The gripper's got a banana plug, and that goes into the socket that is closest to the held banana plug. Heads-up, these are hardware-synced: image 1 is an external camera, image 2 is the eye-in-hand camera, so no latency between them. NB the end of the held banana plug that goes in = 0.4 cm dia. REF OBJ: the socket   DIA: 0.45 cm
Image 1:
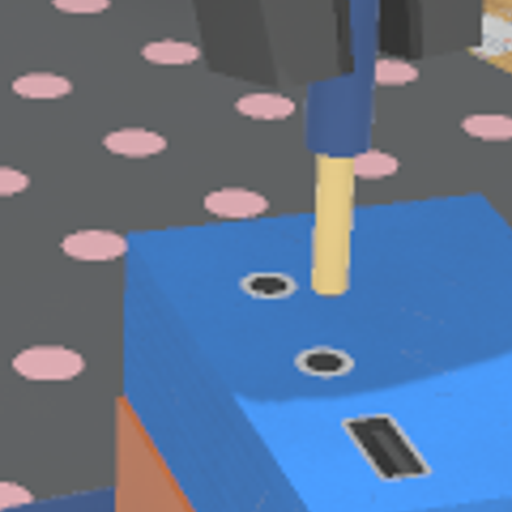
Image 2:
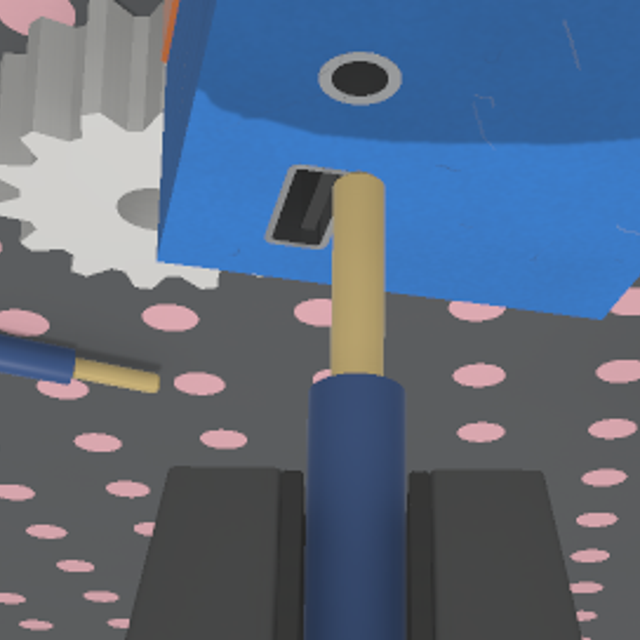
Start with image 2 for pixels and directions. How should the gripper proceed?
It's lined up and straight, so push it straight in.
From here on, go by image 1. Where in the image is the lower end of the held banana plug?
(329, 291)
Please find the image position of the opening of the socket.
(324, 362)
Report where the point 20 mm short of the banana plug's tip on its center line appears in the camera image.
(338, 126)
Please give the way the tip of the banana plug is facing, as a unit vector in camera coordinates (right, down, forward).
[-0.05, 0.87, 0.50]
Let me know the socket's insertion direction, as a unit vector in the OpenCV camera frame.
[-0.05, 0.87, 0.50]
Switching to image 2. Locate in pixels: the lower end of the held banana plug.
(359, 181)
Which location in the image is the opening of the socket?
(360, 78)
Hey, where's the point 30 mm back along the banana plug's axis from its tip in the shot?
(355, 547)
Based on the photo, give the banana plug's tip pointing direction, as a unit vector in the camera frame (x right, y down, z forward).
[0.01, -0.96, 0.27]
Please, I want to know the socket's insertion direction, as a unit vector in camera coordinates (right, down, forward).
[0.01, -0.96, 0.27]
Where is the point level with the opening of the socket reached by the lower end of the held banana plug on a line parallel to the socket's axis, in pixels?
(360, 80)
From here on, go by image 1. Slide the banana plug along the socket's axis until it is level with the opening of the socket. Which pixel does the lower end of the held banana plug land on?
(325, 363)
